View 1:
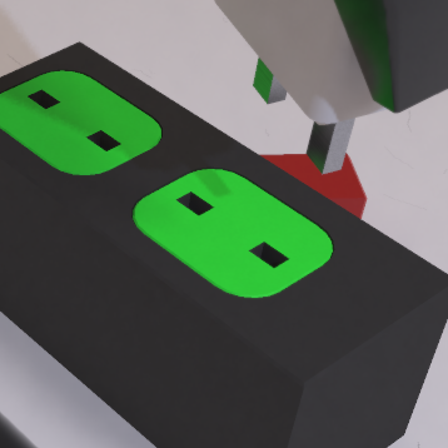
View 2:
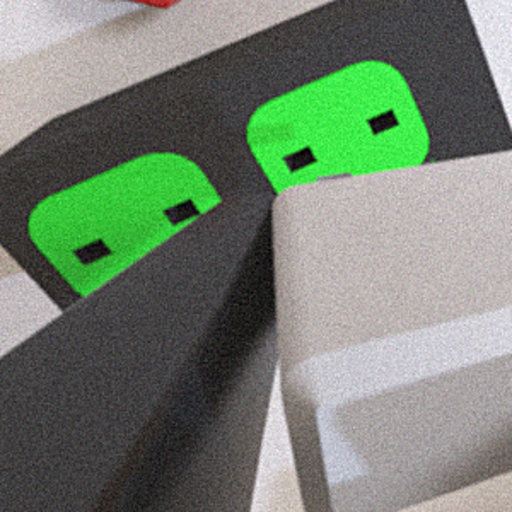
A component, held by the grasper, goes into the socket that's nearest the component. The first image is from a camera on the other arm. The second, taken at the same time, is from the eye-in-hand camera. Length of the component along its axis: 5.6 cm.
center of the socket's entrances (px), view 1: (231, 228)
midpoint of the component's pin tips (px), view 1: (294, 128)
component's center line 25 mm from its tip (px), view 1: (319, 24)
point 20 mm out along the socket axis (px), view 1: (245, 155)
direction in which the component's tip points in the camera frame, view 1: [0.04, 0.67, 0.75]
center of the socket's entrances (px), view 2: (341, 140)
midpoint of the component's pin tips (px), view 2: (392, 173)
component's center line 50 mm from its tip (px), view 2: (487, 370)
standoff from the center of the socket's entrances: 31.9 mm
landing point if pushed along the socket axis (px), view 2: (375, 120)
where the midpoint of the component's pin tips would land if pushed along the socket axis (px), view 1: (267, 248)
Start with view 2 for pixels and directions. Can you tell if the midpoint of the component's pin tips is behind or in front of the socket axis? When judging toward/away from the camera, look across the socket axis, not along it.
in front
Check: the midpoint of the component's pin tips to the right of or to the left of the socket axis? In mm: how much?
right, 8.9 mm
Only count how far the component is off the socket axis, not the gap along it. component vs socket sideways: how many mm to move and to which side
8.9 mm, left
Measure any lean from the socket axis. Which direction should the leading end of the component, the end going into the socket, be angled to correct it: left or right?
right
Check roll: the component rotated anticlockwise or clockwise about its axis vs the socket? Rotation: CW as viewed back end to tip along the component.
clockwise
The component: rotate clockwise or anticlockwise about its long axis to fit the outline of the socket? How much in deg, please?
anticlockwise, 19 degrees
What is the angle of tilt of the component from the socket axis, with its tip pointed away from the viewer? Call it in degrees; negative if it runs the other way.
-3
